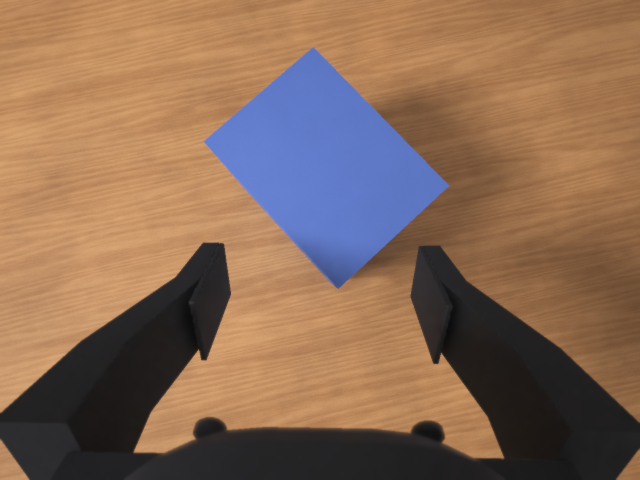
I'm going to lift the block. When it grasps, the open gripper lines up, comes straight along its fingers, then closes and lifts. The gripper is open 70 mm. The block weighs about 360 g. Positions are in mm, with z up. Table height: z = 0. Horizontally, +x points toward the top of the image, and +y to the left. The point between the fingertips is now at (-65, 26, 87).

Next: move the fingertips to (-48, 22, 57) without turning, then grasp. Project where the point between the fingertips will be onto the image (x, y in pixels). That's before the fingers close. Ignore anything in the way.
(329, 235)

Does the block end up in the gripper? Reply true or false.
false
